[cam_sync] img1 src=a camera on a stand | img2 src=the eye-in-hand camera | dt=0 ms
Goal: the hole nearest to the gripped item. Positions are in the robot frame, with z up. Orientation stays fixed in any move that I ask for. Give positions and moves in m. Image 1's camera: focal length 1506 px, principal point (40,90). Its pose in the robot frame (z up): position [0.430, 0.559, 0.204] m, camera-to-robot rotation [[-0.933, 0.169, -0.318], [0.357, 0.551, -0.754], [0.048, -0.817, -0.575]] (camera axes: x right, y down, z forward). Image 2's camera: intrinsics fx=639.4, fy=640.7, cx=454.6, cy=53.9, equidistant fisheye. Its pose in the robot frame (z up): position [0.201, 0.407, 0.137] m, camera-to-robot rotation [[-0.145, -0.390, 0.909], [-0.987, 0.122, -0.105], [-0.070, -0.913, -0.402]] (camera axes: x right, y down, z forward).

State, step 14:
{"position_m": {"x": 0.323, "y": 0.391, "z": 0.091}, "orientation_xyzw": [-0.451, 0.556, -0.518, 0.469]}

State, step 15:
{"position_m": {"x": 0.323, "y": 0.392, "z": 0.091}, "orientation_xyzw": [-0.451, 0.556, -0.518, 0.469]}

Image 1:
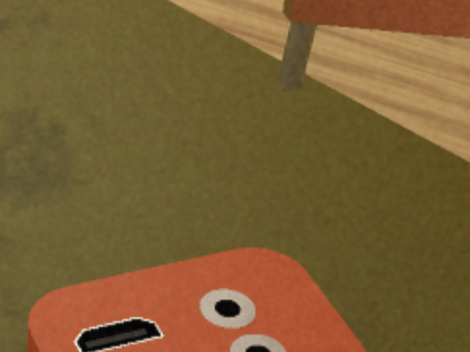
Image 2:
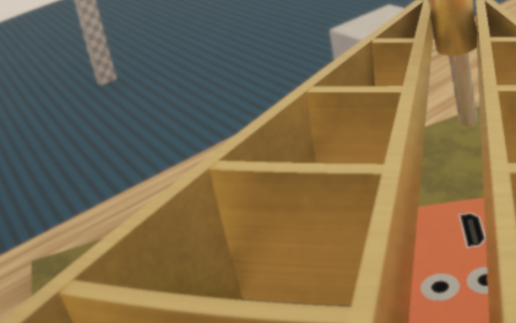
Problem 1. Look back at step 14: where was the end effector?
{"x": 0.323, "y": 0.391, "z": 0.091}
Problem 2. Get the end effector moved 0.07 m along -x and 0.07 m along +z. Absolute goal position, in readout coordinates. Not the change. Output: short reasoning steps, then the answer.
Now at {"x": 0.323, "y": 0.392, "z": 0.091}
Move by {"x": -0.070, "y": 0.000, "z": 0.070}
x: 0.323 - 0.070 = 0.253
y: 0.392 + 0.000 = 0.392
z: 0.091 + 0.070 = 0.161
So: {"x": 0.253, "y": 0.392, "z": 0.161}
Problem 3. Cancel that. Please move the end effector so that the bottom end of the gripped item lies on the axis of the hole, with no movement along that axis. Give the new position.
{"x": 0.326, "y": 0.390, "z": 0.091}
